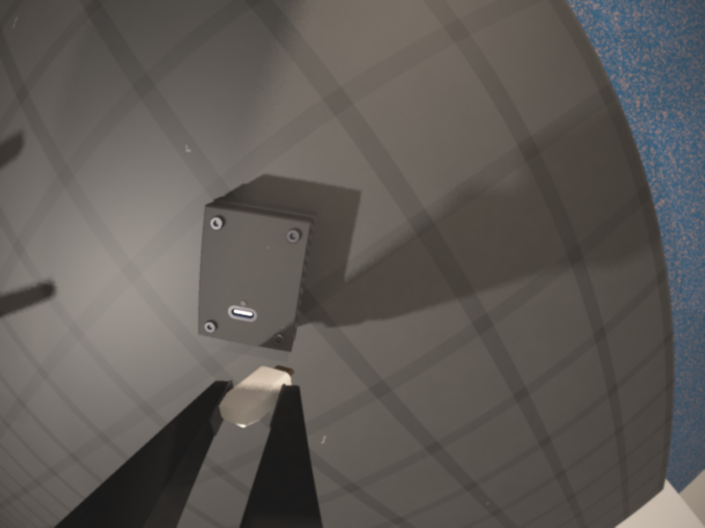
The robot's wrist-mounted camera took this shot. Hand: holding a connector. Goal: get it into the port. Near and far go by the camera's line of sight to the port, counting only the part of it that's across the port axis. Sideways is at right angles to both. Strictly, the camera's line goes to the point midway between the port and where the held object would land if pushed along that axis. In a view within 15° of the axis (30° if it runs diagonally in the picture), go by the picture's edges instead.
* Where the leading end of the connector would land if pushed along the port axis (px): [286, 365]
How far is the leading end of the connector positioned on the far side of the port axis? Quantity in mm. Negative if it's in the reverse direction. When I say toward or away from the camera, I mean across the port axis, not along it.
15.5
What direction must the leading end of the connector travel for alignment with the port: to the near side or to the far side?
Near side
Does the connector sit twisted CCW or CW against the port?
It sits twisted 11.6° CCW.
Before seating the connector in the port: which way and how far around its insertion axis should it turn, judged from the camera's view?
clockwise 11.6°
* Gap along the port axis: 2.9 mm
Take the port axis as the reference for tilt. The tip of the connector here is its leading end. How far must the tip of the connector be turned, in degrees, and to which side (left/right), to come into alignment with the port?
24.3 degrees, left
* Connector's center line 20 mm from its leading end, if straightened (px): [279, 401]
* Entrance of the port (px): [242, 313]
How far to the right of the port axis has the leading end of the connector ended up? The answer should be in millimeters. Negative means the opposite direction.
22.4
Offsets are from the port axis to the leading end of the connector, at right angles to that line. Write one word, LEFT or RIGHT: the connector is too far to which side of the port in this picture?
RIGHT
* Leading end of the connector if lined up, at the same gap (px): [240, 317]
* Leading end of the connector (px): [285, 369]
